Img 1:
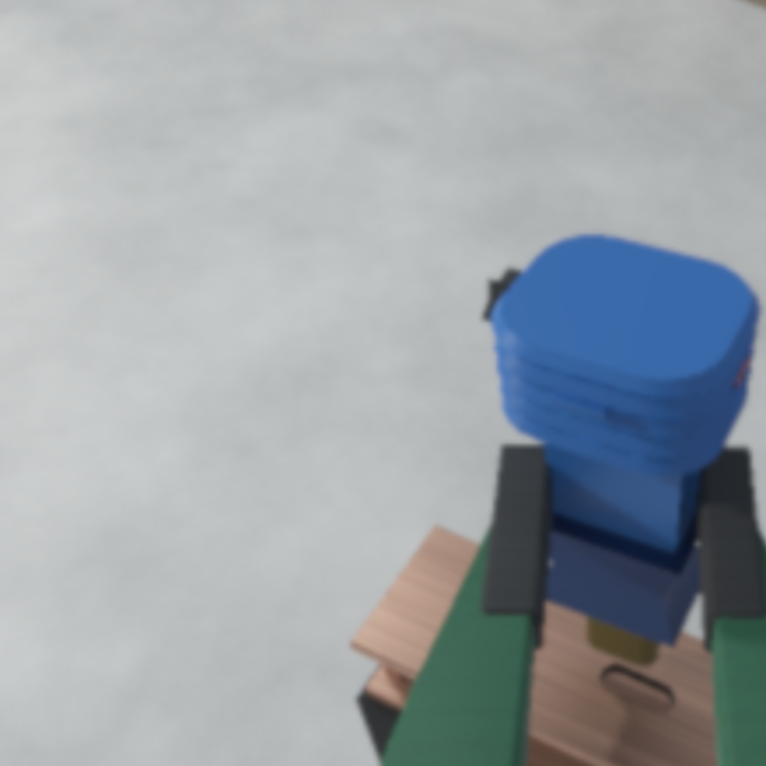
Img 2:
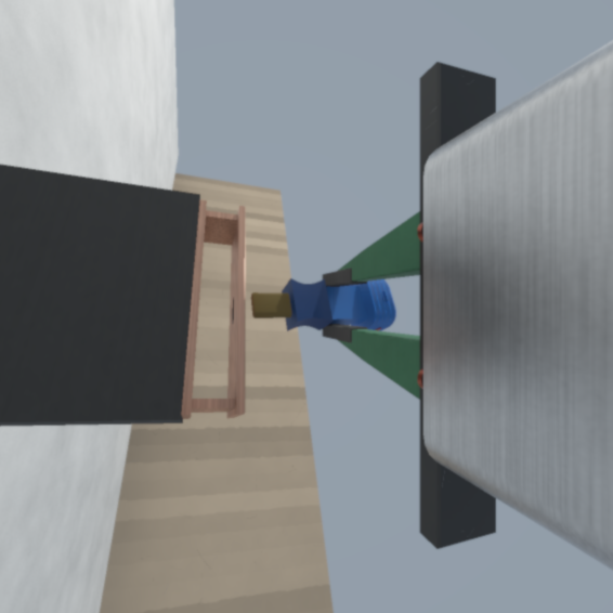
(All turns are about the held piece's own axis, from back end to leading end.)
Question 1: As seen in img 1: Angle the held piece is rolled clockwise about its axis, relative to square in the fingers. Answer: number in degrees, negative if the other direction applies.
+23
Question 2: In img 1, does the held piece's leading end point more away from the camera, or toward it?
away
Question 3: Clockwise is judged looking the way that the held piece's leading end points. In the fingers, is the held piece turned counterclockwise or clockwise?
clockwise
